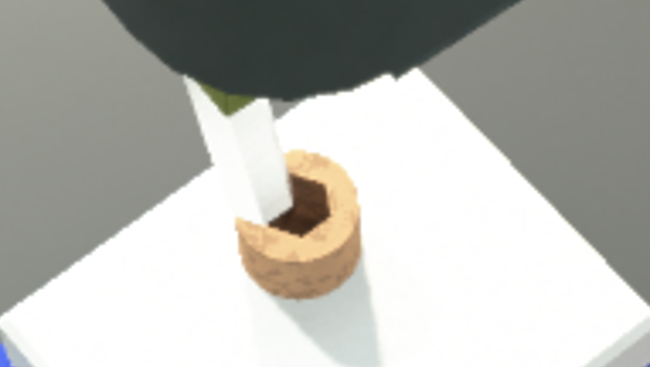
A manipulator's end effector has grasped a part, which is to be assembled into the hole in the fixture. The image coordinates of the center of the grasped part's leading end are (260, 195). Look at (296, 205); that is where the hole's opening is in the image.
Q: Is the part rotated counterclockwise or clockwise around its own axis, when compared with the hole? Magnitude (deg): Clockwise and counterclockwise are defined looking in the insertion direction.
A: 3 degrees clockwise
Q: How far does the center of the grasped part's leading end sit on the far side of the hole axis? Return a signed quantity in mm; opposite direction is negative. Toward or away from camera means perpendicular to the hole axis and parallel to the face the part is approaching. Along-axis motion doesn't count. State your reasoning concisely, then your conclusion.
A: Bottom at (260, 195), hole at (296, 205)
Gap along the axis ≈ 9.1 mm
Pushed straight in, it lands at (264, 227)
Its miss has a component of 18.8 px toward the camera
Scale that way ≈ 6.43 px/mm
Offset = 18.8 / 6.43 = 2.9 mm
So: -2.9
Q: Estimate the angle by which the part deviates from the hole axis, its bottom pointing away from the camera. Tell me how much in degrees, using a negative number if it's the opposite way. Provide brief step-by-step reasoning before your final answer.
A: Bottom at (260, 195)
20 mm back along its center line: (239, 128)
If it were straight, that would be at (251, 119)
The difference has a component of 7.2 px toward the camera
At about 6.83 px/mm, that's 7.2 / 6.83 = 1.1 mm
Its upper end leans asin(1.1 / 20) = 3° that way, so its bottom points away from the camera
So: 3
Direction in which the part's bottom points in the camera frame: [0.09, 0.34, 0.93]
